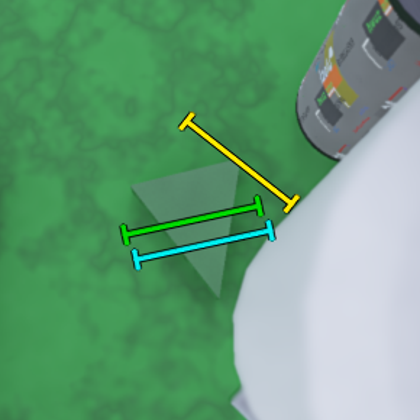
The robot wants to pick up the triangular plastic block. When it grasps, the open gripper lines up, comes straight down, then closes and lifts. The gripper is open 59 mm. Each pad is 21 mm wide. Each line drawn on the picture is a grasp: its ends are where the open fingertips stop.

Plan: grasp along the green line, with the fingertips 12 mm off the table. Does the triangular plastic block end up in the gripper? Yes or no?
Yes
